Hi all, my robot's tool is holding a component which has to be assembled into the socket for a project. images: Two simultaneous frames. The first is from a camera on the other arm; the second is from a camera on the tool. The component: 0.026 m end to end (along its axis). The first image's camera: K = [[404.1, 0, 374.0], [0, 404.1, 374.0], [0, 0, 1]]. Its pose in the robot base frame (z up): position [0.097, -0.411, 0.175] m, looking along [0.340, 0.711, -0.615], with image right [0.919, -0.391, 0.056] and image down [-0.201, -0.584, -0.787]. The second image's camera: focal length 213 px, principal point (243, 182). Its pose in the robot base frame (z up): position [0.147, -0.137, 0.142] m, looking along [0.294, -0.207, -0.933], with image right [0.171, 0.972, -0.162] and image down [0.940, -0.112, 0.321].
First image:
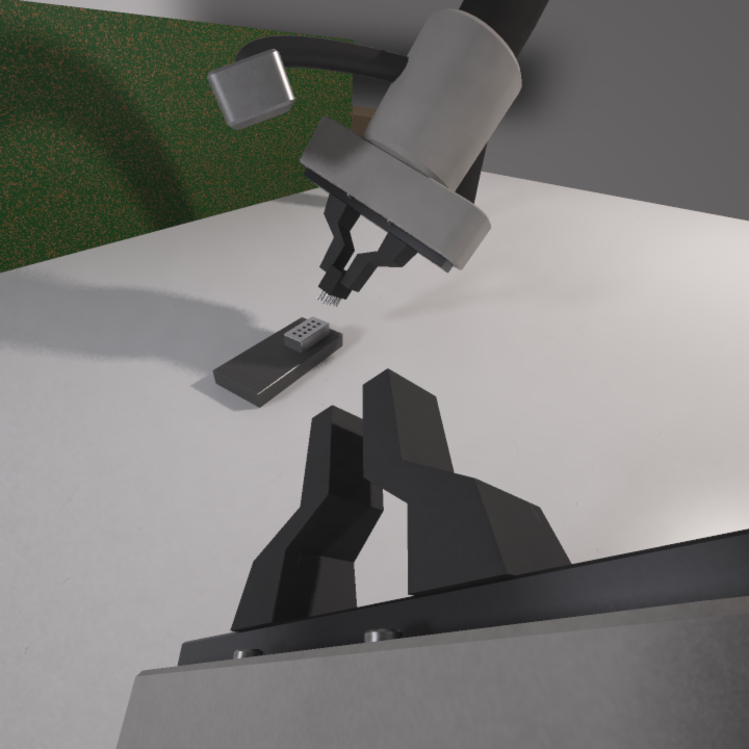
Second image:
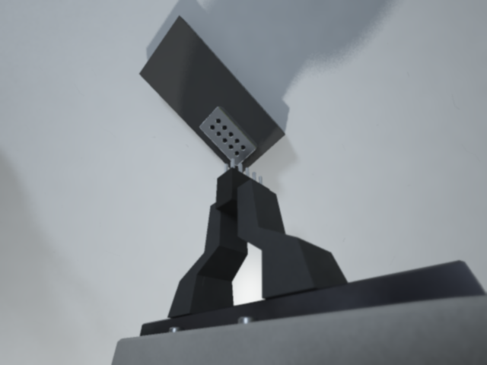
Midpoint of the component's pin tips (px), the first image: (326, 303)
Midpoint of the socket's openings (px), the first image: (307, 328)
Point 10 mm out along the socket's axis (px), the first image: (306, 316)
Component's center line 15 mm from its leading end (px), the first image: (337, 285)
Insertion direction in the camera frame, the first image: [-0.06, 0.79, 0.61]
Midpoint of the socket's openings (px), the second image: (227, 137)
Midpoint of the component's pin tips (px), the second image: (243, 171)
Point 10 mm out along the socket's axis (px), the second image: (223, 139)
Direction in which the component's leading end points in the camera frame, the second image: [-0.03, -0.79, 0.61]
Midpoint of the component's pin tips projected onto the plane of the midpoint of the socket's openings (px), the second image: (247, 165)
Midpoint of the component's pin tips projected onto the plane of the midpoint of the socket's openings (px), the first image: (326, 318)
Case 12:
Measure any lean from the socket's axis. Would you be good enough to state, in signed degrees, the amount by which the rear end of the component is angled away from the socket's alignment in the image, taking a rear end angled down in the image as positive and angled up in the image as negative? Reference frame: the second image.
+33°
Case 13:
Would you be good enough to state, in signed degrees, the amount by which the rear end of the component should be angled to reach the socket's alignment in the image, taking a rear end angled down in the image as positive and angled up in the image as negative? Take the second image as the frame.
-33°
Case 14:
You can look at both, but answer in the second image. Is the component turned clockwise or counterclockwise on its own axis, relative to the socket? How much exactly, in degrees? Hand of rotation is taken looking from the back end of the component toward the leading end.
0 deg
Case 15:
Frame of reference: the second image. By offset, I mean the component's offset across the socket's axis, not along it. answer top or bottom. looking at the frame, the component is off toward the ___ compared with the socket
bottom
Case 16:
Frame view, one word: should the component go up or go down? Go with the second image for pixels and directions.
up
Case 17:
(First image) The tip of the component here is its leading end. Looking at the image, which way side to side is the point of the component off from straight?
Left
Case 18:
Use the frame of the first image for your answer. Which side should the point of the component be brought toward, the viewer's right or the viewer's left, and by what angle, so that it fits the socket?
The viewer's right, 32°
